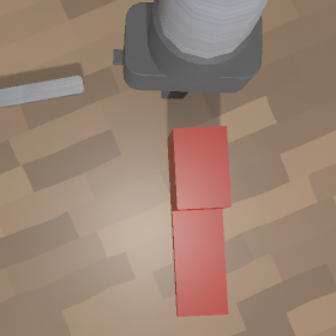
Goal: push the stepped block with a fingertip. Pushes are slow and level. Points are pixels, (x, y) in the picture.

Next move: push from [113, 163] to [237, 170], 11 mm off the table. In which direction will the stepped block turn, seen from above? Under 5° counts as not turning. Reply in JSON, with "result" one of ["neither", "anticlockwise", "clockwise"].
{"result": "clockwise"}
